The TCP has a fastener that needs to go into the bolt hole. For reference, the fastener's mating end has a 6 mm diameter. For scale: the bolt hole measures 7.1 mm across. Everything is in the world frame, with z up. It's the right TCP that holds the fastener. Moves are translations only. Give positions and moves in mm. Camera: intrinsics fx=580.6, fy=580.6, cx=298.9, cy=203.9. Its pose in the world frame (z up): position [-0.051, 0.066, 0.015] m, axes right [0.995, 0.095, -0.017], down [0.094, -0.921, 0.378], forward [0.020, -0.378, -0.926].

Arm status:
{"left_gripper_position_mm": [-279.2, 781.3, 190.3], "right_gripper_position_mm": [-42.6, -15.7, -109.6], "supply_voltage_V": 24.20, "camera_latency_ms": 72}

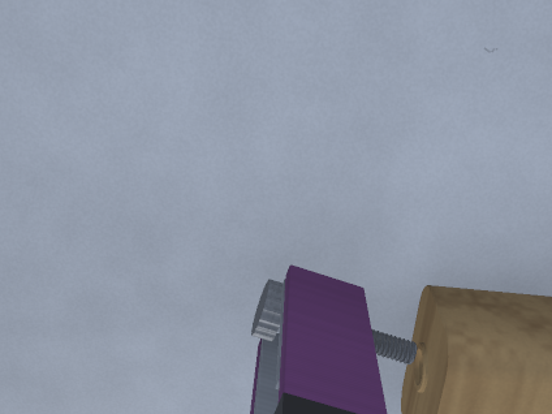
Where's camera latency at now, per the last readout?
72 ms

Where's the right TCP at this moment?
[-42.6, -15.7, -109.6]
